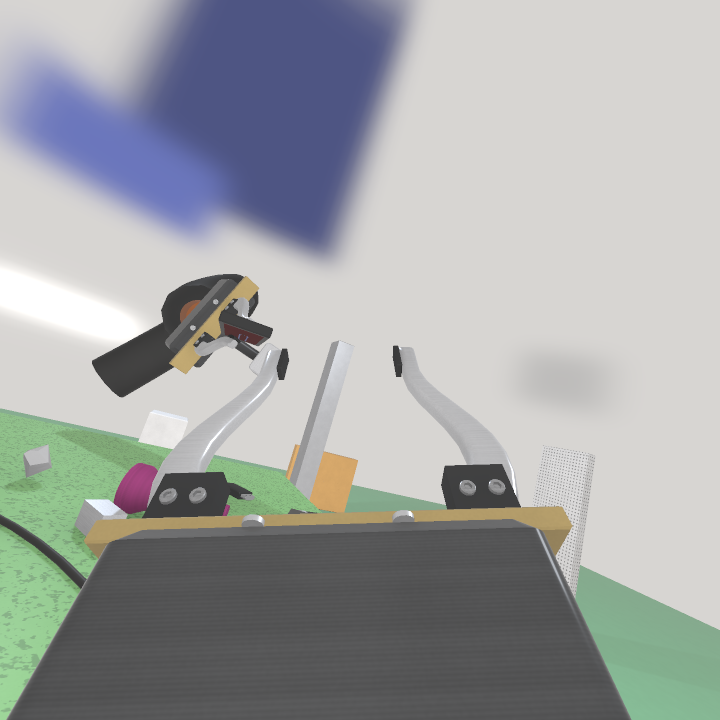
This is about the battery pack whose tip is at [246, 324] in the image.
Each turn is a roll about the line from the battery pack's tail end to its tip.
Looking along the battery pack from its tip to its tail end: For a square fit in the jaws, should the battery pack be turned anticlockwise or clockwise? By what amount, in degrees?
19.1° clockwise
